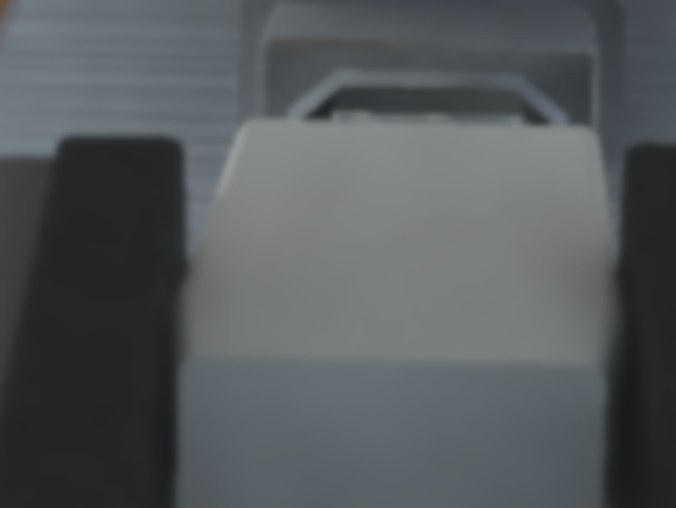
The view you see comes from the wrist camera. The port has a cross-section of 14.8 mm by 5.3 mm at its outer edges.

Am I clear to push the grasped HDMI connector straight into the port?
Yes. It's lined up and straight, so guide it straight in.
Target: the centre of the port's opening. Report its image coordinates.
(427, 130)
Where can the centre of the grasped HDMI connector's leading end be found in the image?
(423, 155)
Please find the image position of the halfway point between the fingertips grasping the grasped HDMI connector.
(401, 342)
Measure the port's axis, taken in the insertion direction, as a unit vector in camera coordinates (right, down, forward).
[-0.01, -0.14, 0.99]
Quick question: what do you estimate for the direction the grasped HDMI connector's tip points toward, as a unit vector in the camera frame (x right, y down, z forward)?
[0.00, -0.14, 0.99]
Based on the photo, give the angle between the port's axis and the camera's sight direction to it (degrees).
15.2
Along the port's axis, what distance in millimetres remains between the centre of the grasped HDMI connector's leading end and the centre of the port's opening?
4.7 mm
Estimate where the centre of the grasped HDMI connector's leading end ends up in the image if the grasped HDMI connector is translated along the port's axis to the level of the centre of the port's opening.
(425, 133)
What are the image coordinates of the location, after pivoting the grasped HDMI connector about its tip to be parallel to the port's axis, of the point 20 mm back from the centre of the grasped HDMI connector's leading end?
(412, 265)
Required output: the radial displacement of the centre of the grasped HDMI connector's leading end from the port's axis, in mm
0.2
